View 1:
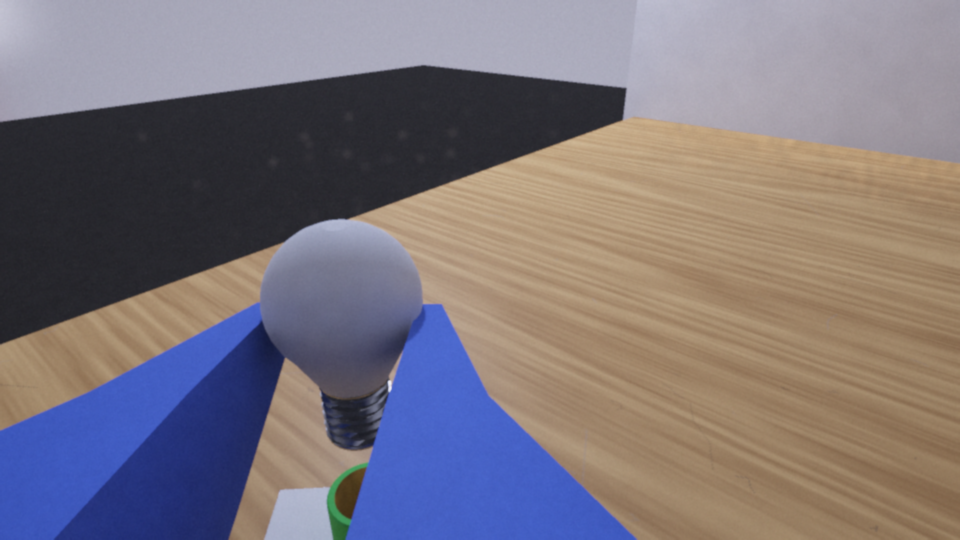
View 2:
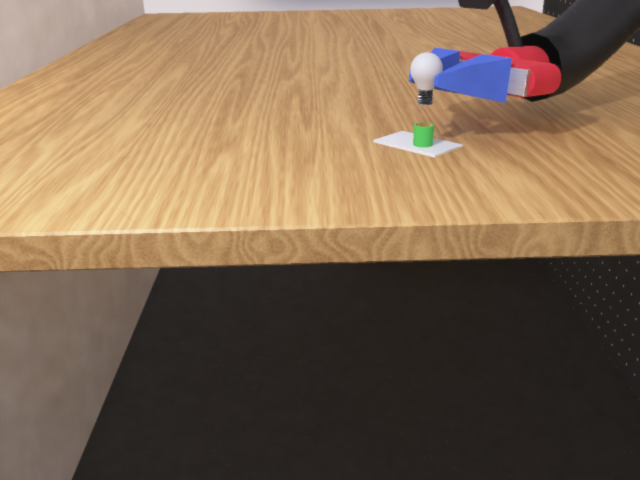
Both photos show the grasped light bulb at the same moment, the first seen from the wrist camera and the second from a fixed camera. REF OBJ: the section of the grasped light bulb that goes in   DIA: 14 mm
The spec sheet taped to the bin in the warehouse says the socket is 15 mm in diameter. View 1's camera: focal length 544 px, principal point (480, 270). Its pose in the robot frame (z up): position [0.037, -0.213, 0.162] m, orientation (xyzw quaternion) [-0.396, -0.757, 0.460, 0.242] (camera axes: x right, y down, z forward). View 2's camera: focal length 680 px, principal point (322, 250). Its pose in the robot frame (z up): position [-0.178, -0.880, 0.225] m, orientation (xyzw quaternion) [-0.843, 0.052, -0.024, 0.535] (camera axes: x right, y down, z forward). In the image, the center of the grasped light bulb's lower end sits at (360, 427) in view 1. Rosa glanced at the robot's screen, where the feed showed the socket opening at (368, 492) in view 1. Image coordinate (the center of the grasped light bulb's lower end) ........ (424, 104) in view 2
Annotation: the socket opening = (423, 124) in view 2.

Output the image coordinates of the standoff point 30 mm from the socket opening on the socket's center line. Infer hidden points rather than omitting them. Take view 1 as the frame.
(354, 385)
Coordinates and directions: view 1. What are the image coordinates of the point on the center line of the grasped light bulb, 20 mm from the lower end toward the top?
(350, 348)
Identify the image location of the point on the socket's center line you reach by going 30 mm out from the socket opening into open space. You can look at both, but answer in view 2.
(425, 91)
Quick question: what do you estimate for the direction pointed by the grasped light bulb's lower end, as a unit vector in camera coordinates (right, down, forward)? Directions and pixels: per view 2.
[0.02, 0.90, 0.43]
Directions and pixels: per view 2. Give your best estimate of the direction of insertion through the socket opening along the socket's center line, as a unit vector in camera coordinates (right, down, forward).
[0.02, 0.90, 0.43]
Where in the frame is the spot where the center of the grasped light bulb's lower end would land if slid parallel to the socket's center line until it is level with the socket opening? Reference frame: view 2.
(423, 124)
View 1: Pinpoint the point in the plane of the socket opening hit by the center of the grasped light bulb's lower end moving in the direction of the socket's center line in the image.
(369, 492)
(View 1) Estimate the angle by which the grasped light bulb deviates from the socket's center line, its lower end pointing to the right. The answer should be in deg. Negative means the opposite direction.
0
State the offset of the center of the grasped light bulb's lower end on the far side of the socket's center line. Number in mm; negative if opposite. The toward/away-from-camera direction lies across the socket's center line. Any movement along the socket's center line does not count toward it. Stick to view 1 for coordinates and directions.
0.0
